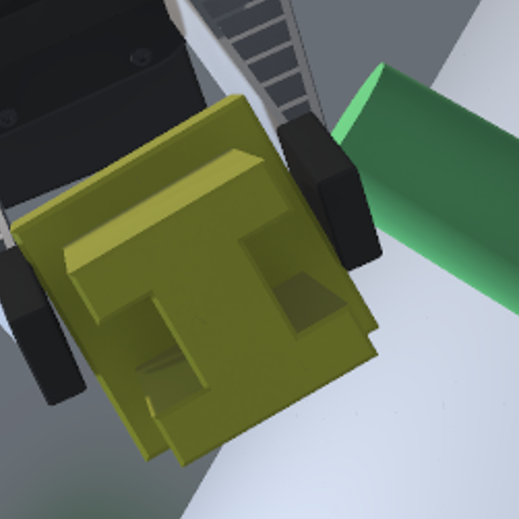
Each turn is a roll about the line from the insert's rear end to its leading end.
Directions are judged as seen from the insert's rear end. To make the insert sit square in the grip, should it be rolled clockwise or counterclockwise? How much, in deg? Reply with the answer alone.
counterclockwise, 6°
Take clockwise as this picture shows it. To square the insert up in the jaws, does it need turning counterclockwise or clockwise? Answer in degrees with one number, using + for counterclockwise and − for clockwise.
-6
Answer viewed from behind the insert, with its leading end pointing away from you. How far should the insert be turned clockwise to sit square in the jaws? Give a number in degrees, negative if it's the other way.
-6
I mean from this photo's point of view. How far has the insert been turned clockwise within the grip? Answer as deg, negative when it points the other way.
-6
